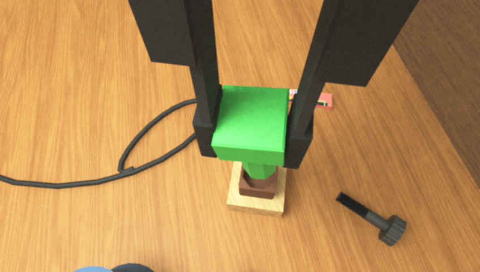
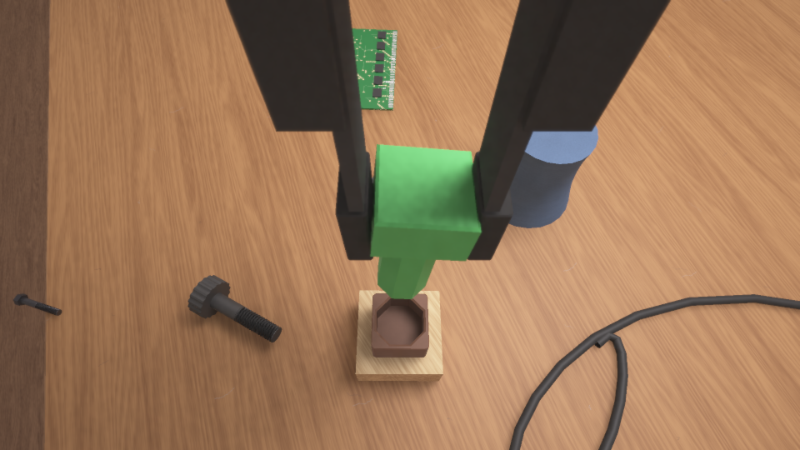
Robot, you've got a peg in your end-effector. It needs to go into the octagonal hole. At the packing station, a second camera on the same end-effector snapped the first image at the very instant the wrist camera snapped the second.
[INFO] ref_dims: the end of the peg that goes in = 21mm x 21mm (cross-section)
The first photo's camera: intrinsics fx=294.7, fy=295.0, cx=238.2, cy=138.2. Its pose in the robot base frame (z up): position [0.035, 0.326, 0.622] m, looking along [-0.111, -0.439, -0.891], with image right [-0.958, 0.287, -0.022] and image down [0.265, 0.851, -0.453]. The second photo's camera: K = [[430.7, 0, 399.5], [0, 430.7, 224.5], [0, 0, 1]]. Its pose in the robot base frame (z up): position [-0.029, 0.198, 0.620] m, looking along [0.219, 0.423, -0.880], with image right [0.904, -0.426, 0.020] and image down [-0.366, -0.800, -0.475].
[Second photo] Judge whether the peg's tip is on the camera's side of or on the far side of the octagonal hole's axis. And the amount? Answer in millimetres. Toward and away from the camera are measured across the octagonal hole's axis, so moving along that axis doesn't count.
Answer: far side, 8.3 mm
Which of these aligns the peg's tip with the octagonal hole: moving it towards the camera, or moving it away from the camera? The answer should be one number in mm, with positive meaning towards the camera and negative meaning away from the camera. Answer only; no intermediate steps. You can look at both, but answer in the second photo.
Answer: 8.3
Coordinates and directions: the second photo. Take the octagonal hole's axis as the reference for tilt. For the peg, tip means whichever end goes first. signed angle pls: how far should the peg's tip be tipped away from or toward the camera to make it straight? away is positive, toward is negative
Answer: +4°
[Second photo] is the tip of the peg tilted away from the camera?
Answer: no
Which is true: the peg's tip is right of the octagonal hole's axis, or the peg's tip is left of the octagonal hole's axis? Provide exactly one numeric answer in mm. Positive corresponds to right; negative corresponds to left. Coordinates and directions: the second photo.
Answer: -0.8
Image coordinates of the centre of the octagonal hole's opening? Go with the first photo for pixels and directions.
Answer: (258, 172)
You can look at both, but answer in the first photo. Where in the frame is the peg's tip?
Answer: (260, 163)
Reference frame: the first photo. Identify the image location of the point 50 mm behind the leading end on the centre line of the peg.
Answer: (254, 130)
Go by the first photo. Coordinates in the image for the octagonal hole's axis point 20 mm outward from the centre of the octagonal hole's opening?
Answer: (260, 163)
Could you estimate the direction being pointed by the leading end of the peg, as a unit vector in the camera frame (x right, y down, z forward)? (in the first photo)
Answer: [0.13, 0.40, 0.91]
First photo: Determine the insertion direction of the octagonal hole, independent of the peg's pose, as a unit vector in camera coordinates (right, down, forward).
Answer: [0.02, 0.45, 0.89]
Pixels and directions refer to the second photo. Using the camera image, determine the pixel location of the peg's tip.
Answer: (401, 276)
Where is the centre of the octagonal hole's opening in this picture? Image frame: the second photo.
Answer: (400, 320)
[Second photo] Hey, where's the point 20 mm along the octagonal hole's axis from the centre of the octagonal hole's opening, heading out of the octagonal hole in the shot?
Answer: (401, 308)
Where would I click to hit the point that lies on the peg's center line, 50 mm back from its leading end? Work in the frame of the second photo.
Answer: (418, 213)
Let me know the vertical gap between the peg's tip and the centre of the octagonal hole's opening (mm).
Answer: 39.7 mm
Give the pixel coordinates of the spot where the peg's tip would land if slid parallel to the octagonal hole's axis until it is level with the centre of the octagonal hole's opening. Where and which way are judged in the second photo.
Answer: (399, 304)
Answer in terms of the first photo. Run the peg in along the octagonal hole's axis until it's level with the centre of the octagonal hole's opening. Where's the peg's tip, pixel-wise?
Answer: (258, 182)
